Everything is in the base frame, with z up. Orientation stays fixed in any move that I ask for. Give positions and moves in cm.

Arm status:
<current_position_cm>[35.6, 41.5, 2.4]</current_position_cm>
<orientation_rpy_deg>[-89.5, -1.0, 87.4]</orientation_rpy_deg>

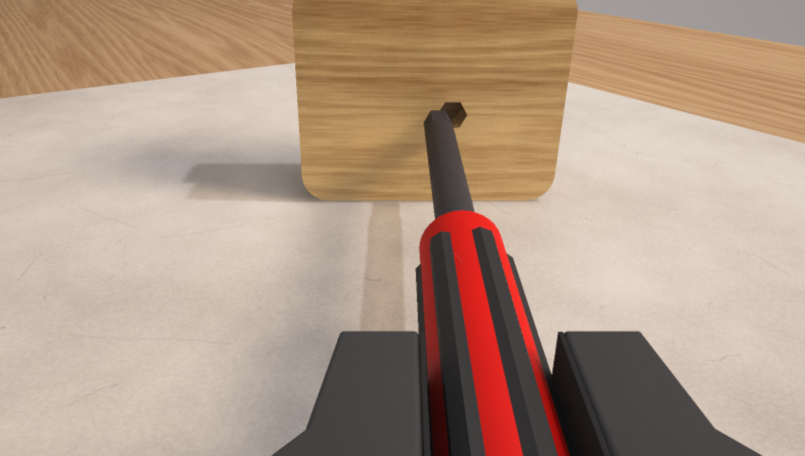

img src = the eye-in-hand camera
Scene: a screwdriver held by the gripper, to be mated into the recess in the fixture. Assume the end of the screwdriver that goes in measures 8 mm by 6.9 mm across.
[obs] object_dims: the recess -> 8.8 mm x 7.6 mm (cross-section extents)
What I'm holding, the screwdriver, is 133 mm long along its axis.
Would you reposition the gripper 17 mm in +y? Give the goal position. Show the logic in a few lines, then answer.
Now at [35.6, 41.5, 2.4]
Move by [0.0, 1.7, 0.0]
x: 35.6 + 0.0 = 35.6
y: 41.5 + 1.7 = 43.2
z: 2.4 + 0.0 = 2.4
Answer: [35.6, 43.2, 2.4]
